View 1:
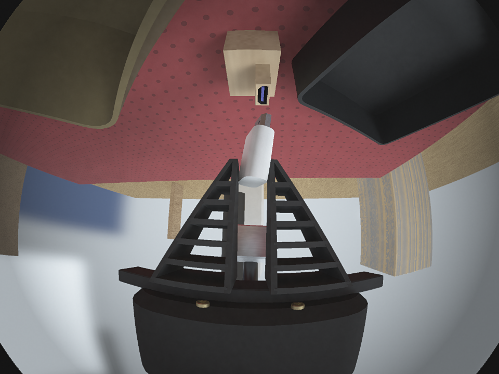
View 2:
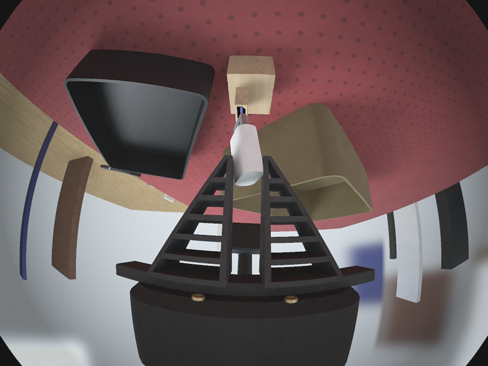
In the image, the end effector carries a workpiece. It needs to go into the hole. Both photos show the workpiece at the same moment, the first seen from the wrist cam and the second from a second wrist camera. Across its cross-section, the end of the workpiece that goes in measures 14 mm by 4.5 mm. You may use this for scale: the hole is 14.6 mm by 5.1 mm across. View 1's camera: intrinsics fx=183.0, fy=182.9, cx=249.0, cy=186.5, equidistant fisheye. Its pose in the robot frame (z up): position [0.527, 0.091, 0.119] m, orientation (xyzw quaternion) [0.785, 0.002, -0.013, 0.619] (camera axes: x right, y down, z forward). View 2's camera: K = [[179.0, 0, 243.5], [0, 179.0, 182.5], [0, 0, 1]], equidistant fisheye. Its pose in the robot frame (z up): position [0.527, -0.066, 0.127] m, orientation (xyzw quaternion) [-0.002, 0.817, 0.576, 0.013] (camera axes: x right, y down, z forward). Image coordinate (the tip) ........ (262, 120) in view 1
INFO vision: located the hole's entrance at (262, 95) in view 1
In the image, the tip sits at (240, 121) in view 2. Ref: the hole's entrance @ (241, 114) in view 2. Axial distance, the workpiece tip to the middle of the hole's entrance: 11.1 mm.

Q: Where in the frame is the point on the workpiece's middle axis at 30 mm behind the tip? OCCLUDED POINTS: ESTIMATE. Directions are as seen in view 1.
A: (252, 173)
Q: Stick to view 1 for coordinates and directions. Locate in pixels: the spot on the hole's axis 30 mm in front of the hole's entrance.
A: (263, 146)
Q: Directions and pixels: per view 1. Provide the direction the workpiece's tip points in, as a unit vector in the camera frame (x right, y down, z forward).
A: [0.17, -0.96, 0.24]
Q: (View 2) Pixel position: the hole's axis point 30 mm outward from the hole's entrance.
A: (239, 157)
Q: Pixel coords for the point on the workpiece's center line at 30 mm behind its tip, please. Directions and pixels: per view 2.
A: (247, 171)
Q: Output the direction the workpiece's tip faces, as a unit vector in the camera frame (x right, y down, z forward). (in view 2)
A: [-0.12, -0.94, 0.33]
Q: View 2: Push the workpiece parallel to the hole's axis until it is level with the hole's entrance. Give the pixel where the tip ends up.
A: (241, 107)
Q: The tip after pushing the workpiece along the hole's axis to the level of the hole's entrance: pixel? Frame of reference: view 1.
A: (261, 103)
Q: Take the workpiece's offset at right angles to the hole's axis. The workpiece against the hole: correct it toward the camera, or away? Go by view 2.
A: away
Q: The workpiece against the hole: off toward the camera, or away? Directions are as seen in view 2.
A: toward the camera
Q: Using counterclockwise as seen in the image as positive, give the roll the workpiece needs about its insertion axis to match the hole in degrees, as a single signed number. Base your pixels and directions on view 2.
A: 19
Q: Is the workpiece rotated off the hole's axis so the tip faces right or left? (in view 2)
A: Left
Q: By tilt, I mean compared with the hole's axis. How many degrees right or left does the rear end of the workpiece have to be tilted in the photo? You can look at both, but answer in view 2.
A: 8° left.
